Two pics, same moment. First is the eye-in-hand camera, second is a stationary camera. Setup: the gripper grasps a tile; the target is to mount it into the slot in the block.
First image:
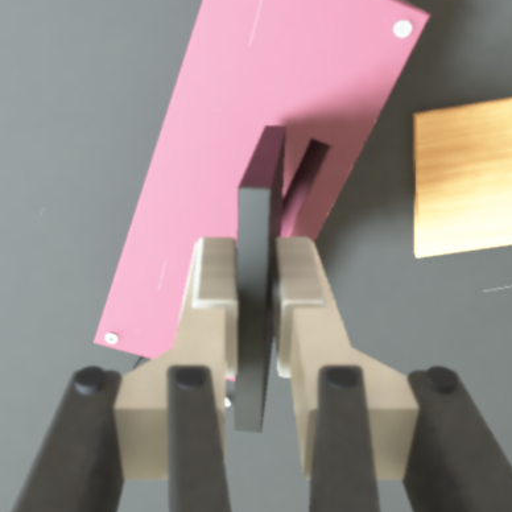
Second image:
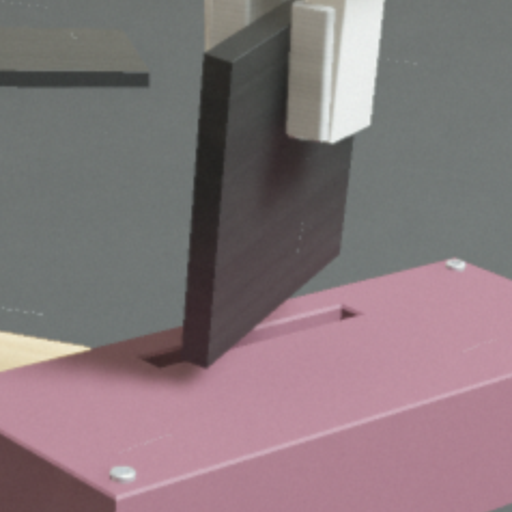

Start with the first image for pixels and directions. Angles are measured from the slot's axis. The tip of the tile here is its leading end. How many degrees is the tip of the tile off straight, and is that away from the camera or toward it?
10°, away from the camera
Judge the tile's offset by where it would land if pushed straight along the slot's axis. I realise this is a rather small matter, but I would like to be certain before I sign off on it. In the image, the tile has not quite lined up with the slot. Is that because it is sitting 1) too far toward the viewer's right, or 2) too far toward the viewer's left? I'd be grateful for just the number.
2
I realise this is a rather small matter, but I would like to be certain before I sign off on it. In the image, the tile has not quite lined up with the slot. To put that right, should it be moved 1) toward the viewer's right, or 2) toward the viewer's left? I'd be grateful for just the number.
1
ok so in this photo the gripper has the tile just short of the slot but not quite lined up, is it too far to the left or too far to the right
too far to the left
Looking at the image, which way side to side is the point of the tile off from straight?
Right
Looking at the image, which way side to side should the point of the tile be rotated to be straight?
Left
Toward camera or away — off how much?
6 mm toward the camera.
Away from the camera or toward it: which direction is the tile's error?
Toward the camera.
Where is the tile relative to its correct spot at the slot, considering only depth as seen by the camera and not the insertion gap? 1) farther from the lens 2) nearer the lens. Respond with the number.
2
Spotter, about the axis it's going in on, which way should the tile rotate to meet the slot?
Clockwise
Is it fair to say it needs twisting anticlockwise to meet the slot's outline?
No
